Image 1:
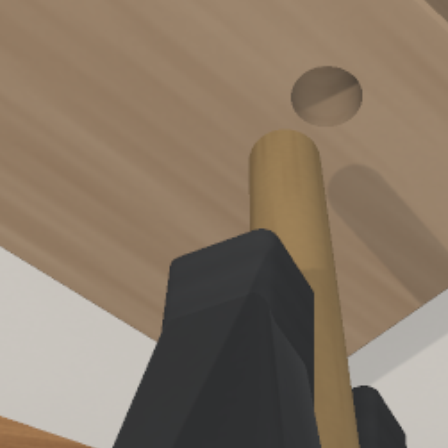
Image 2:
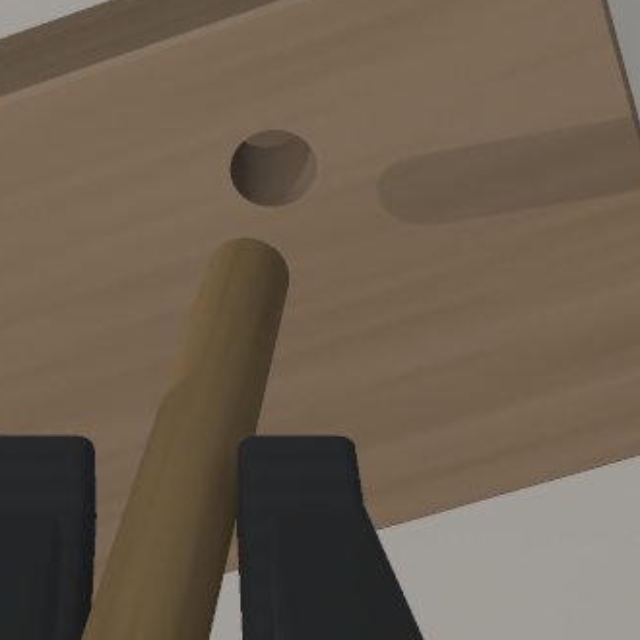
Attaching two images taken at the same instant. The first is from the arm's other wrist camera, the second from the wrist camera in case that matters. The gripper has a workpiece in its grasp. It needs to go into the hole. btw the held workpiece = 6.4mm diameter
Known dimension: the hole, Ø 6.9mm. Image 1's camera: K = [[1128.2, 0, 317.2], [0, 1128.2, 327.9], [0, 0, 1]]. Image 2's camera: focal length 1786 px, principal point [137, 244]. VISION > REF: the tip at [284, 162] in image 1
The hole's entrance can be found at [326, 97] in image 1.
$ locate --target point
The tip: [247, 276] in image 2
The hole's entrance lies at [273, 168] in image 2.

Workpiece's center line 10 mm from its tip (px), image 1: [288, 217]
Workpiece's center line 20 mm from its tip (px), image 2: [212, 401]
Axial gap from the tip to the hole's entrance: 11.3 mm
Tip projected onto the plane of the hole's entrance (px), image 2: [241, 205]
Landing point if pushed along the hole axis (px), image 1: [284, 90]
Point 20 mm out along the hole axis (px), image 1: [333, 232]
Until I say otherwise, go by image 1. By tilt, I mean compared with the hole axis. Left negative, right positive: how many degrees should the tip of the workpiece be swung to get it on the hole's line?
2°
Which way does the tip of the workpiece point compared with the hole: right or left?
Left
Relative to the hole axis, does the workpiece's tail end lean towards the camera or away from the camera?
Towards
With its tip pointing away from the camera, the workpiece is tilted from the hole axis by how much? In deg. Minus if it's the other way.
+11
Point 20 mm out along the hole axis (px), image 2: [288, 299]
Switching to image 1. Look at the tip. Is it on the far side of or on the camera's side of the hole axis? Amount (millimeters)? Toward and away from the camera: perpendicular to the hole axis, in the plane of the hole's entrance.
0.9 mm to the camera's side
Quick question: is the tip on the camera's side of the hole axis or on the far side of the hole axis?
Camera's side
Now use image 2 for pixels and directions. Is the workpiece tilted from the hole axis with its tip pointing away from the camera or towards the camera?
Away
